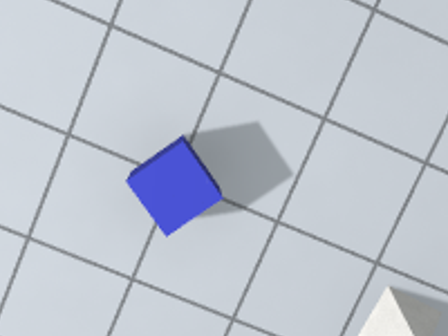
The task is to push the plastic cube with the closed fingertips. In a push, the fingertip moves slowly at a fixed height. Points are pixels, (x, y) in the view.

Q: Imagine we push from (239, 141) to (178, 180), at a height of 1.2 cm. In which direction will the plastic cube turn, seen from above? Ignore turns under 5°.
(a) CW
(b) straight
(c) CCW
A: b
